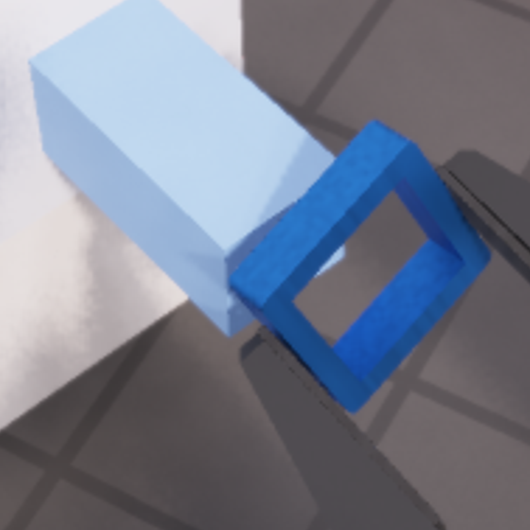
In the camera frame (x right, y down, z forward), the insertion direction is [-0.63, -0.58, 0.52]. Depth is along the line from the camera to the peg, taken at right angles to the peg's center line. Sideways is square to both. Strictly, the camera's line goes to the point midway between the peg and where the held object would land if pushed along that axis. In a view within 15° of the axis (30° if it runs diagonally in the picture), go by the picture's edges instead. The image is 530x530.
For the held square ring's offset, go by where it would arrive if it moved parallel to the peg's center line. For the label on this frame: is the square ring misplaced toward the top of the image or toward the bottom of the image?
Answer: Top
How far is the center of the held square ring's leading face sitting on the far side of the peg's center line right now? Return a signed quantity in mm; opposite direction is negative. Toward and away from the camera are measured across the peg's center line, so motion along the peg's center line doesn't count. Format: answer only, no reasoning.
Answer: +0.3
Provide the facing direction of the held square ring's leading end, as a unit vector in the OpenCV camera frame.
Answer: [-0.59, -0.39, 0.71]
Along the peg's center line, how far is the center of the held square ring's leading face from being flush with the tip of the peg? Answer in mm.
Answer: 5.7 mm
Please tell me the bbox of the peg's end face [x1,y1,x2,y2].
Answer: [224, 166, 344, 338]
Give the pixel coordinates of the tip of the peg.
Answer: (286, 253)
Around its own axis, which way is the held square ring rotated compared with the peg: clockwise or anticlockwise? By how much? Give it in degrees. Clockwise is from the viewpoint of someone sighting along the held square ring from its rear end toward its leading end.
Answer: Anticlockwise, 19°
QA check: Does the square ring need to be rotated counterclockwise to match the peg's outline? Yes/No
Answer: No
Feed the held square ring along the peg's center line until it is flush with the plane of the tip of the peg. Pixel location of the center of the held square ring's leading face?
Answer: (313, 226)
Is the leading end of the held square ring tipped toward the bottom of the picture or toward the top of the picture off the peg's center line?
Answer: Down
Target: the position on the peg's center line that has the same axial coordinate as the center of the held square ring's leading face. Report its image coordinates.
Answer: (317, 283)
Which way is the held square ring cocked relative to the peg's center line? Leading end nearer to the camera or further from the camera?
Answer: Further
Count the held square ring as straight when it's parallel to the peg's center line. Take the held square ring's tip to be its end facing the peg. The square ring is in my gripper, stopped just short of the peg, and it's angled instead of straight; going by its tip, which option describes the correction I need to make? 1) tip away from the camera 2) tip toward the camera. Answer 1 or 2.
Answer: 2
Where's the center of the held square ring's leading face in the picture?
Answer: (345, 255)
